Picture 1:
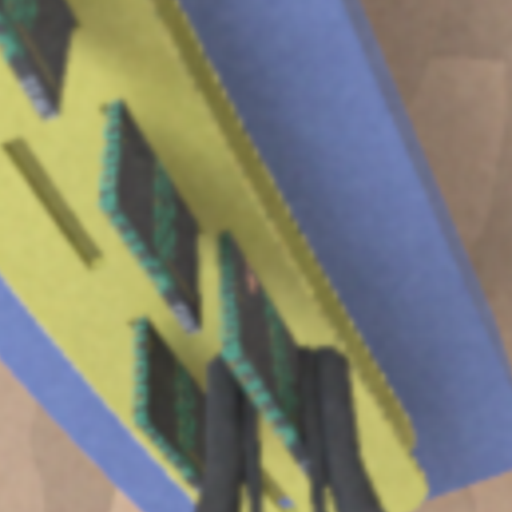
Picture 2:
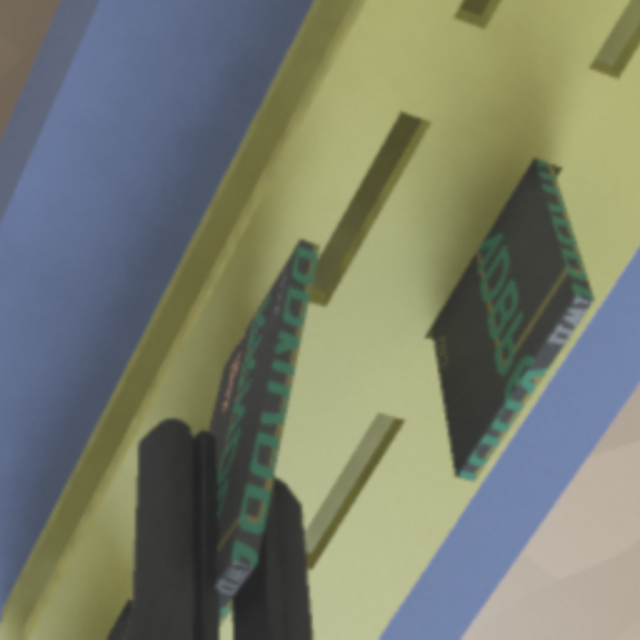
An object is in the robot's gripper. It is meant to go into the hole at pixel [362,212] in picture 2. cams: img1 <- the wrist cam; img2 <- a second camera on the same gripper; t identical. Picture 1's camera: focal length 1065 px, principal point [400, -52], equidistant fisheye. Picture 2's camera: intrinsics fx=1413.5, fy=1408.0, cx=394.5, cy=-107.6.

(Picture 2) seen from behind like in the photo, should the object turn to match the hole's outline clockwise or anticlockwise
clockwise
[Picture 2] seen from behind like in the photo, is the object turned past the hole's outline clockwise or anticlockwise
anticlockwise
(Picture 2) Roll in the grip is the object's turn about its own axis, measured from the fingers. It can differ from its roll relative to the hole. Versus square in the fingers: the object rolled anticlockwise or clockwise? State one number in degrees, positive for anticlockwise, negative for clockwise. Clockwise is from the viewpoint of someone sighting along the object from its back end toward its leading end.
24.6
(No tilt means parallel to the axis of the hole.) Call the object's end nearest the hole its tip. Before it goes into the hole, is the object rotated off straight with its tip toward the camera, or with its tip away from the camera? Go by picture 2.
It's rotated with its tip toward the camera.
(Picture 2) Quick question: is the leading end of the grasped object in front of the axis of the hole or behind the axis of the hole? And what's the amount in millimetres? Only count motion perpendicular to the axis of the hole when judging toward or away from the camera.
Behind, 8.5 mm
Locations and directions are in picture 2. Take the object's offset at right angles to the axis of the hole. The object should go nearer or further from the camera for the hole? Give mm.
Nearer, 8.5 mm.
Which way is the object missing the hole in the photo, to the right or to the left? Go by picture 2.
It's missing it to the left.
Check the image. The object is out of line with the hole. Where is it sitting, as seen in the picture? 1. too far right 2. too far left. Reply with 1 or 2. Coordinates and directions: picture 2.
2
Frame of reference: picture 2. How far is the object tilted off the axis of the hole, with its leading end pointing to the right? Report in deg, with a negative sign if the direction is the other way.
11.9
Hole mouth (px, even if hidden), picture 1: [261, 339]
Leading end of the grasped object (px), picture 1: [261, 296]
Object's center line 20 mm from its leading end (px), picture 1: [271, 371]
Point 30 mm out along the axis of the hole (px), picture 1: [280, 498]
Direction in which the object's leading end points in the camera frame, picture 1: [-0.18, -0.18, 0.97]
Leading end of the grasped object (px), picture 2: [270, 307]
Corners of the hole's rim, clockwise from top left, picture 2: [400, 110], [432, 121], [326, 307], [296, 298]
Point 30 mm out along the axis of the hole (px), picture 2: [386, 442]
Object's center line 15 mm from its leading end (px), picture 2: [240, 440]
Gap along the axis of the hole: 3.3 mm
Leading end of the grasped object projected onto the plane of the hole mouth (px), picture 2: [269, 284]
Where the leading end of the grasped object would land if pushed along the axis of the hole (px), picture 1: [259, 280]
